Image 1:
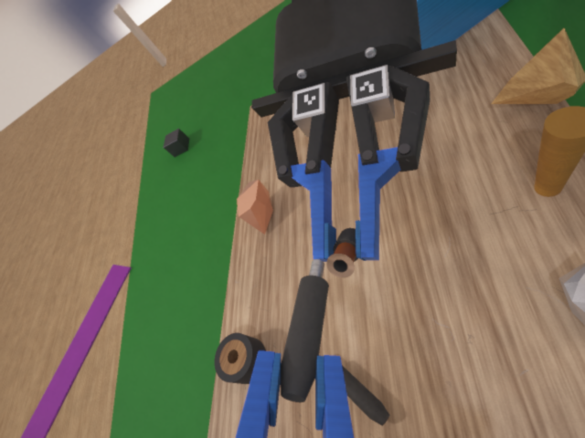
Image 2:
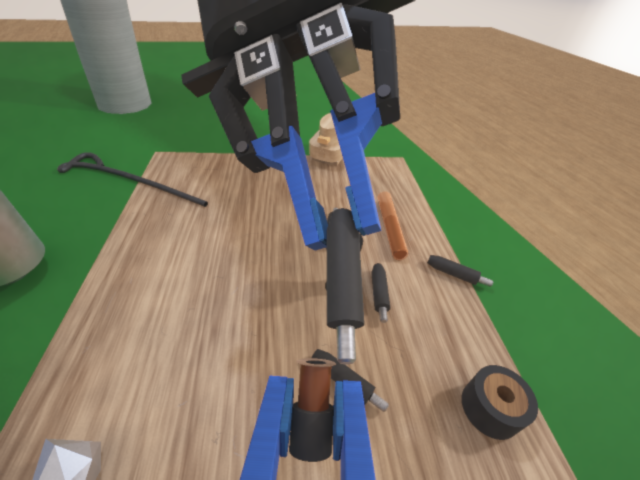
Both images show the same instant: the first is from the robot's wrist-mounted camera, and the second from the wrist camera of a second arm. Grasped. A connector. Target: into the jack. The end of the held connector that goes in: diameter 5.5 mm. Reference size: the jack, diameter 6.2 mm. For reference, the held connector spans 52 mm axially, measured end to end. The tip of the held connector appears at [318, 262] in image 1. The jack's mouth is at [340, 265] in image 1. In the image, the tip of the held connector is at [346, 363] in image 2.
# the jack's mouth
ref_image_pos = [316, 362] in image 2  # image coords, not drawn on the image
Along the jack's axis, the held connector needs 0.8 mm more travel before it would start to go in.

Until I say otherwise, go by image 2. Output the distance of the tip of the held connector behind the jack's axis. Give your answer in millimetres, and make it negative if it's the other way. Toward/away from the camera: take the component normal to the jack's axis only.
-2.1

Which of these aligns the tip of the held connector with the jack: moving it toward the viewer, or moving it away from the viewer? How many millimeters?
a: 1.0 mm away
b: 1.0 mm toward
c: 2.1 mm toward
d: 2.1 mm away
d

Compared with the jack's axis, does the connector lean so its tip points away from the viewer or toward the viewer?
toward

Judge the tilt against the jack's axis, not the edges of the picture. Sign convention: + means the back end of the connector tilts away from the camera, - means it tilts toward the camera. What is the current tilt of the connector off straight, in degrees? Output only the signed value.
+20

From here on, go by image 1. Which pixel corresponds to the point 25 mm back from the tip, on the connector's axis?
[308, 316]

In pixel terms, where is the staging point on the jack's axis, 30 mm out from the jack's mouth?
[319, 314]

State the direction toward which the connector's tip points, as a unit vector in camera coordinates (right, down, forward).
[0.20, -0.68, 0.71]

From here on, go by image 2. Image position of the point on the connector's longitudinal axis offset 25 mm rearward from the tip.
[344, 282]

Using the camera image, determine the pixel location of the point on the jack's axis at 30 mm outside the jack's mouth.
[322, 261]

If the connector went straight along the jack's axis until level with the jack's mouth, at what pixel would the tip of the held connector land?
[346, 366]

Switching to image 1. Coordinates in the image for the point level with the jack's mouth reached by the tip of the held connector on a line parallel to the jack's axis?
[319, 261]
